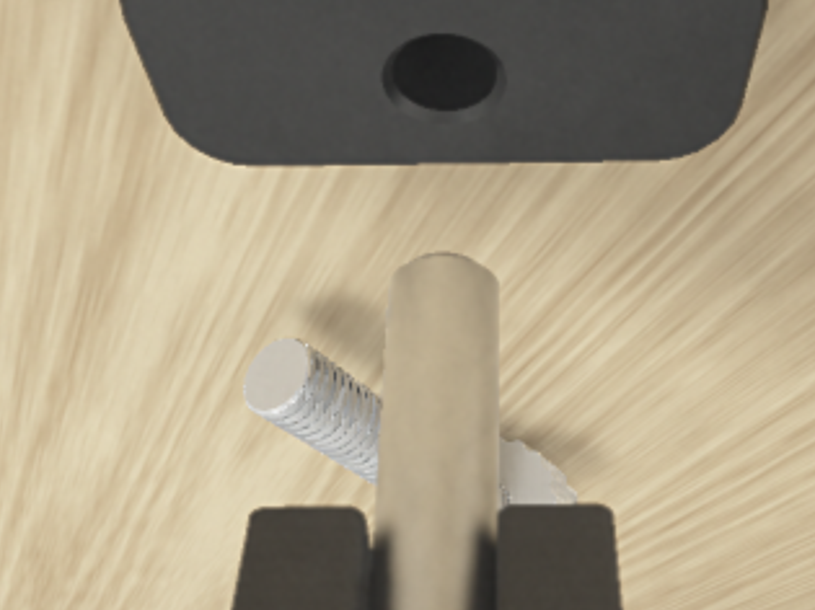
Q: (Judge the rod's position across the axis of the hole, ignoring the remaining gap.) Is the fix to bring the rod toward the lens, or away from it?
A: Toward the lens, 3.5 mm.
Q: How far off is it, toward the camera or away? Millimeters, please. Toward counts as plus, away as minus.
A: -3.5 mm
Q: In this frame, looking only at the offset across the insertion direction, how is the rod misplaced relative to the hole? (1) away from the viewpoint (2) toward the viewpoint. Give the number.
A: 1
